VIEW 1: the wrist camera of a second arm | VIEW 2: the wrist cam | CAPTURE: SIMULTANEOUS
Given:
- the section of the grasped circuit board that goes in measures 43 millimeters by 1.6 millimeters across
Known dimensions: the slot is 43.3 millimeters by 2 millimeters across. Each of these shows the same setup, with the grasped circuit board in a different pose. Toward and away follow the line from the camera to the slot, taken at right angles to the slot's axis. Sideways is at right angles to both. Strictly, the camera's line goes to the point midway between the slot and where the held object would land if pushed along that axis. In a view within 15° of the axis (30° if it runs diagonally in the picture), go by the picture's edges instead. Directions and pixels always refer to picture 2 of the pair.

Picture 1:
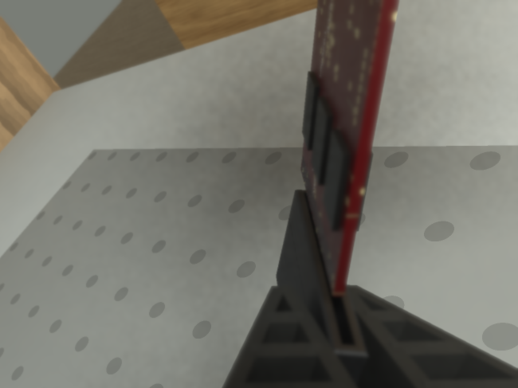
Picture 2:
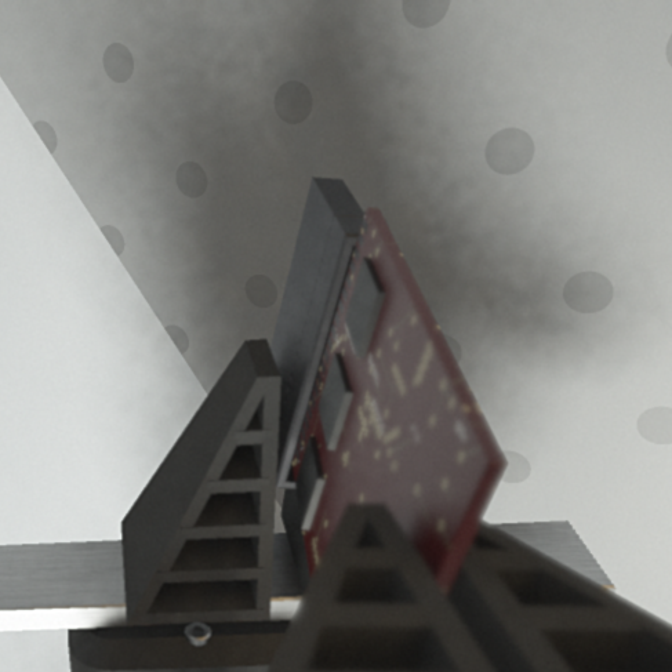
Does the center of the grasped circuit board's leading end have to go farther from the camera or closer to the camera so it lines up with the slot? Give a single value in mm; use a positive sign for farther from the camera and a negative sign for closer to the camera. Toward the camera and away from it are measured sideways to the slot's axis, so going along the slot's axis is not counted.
5.9
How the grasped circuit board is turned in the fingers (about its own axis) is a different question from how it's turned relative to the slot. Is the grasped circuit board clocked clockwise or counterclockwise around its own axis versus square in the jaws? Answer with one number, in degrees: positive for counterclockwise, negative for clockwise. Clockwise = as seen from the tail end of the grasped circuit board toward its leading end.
-5
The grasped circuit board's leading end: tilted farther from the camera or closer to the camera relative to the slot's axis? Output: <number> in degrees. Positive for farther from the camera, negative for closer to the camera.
5
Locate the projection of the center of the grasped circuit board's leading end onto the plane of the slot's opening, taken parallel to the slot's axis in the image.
(327, 338)

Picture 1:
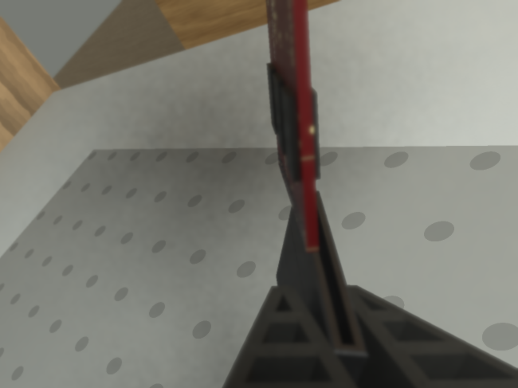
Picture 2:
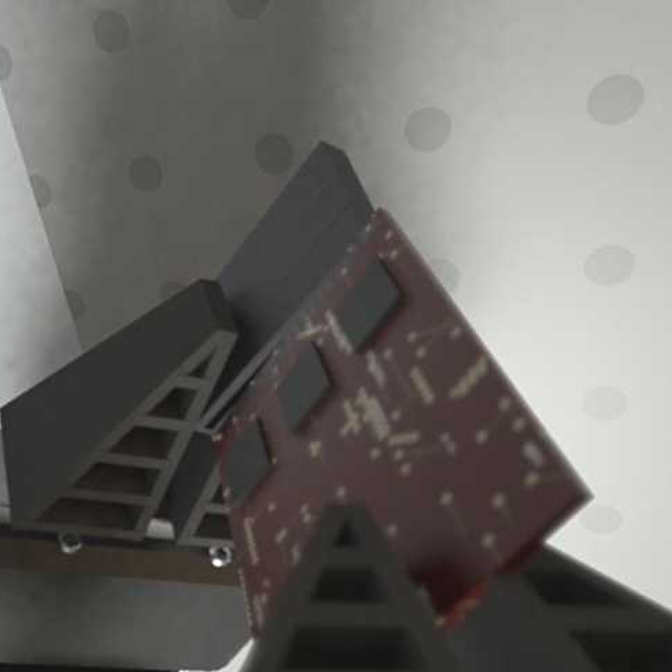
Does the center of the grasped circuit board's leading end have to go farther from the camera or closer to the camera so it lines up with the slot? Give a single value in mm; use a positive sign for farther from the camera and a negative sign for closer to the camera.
9.0
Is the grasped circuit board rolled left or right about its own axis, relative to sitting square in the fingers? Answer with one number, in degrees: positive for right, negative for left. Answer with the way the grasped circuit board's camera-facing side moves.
26
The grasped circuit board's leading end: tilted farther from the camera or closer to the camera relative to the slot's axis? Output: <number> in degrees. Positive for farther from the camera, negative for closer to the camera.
17
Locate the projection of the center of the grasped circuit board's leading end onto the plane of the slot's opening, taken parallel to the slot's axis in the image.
(282, 305)
